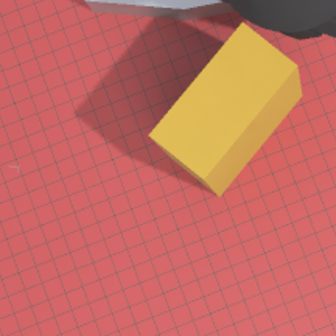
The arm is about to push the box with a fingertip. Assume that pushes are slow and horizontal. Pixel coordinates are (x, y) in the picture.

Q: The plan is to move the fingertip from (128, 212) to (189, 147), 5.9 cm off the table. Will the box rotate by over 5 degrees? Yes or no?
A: No
